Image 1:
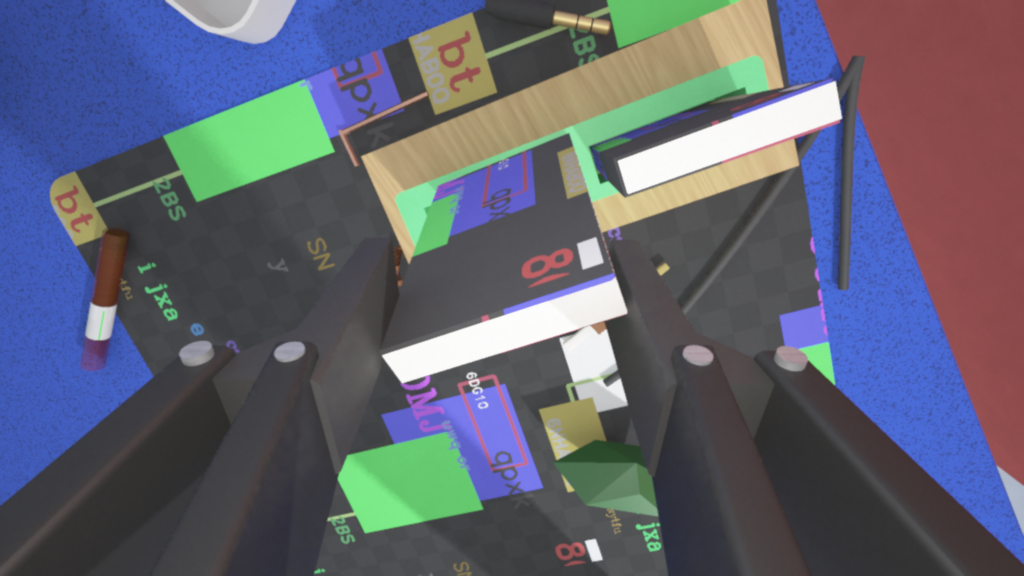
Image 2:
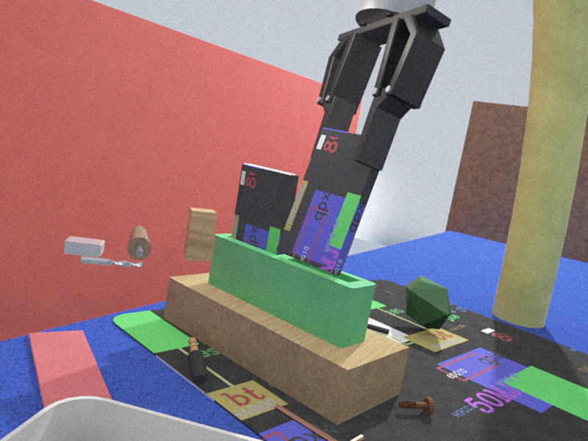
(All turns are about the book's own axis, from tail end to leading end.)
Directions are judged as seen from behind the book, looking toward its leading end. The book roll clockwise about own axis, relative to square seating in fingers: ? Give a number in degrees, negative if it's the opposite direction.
-23

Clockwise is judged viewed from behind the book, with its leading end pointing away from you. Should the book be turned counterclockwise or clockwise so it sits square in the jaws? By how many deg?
23° clockwise
